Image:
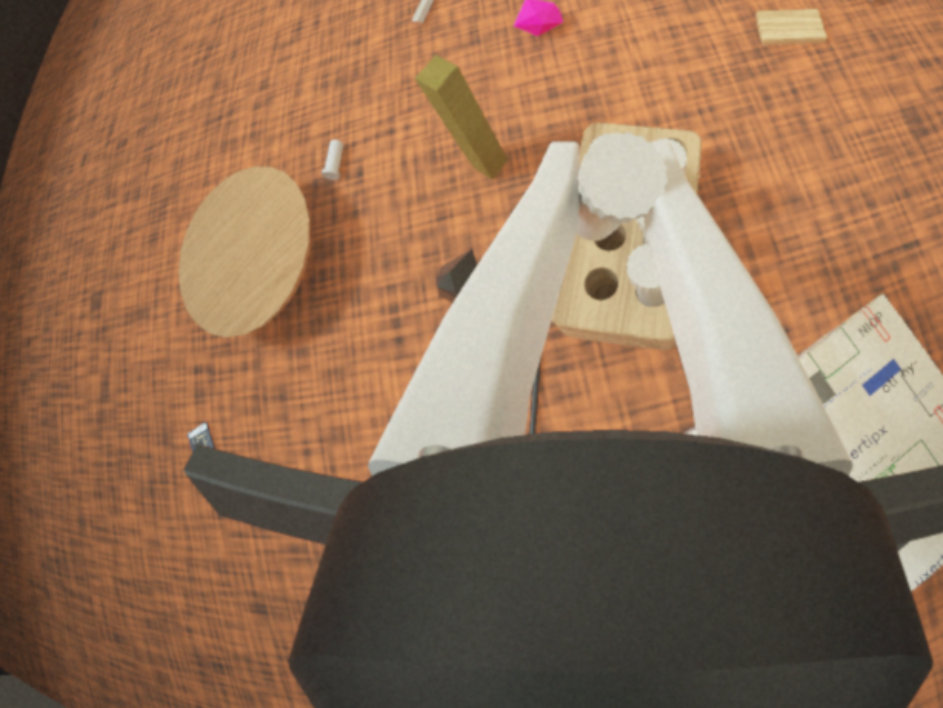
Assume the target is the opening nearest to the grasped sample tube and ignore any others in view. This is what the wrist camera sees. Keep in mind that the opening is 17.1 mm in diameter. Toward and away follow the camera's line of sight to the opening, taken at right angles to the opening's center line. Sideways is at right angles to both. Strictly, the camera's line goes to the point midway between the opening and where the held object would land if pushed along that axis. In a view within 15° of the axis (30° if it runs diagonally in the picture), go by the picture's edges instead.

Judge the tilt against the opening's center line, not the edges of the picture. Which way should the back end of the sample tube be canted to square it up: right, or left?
It should be canted left.
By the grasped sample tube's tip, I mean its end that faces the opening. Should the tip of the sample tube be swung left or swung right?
It should be swung right.
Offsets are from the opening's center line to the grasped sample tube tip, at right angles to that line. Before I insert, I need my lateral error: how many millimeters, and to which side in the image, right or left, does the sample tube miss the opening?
7 mm, right
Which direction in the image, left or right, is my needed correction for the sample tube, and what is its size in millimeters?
Left, 7 mm
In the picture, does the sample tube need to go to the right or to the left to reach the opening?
It needs to go to the left.
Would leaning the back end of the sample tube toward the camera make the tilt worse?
Yes
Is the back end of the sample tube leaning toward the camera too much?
Yes
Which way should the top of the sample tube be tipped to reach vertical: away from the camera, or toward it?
away
